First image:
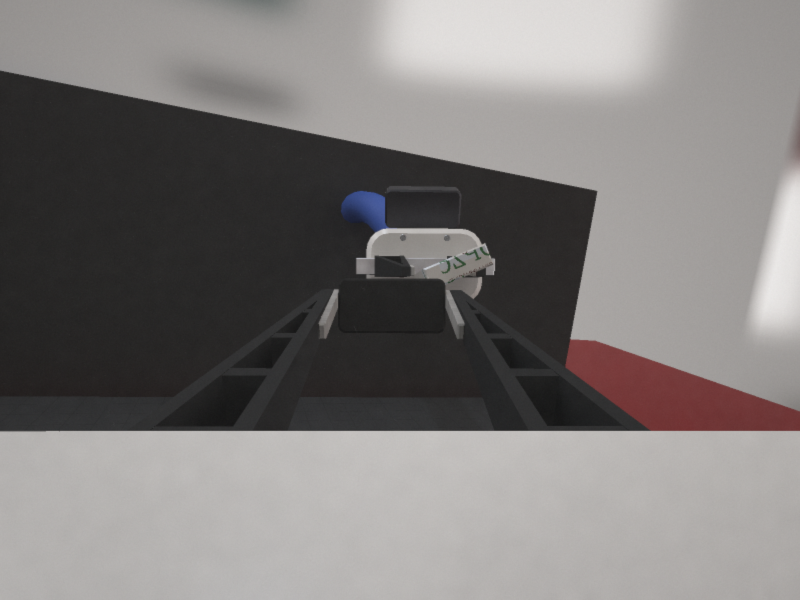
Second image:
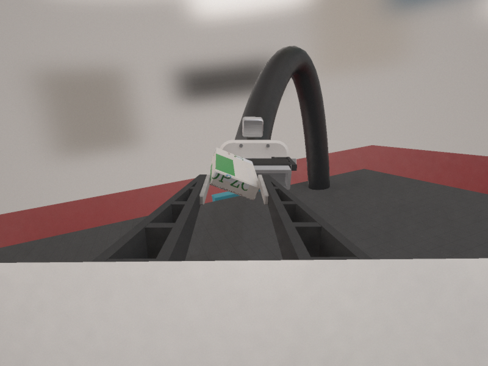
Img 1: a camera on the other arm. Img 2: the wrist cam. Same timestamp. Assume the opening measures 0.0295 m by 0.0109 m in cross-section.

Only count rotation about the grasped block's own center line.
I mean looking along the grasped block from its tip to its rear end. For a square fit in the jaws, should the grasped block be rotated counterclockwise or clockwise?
Clockwise
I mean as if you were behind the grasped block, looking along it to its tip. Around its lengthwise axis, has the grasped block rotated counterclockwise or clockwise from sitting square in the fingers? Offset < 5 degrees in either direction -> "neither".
Clockwise
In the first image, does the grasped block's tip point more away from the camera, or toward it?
Toward
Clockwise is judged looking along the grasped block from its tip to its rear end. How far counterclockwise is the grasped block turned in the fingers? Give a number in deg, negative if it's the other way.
23
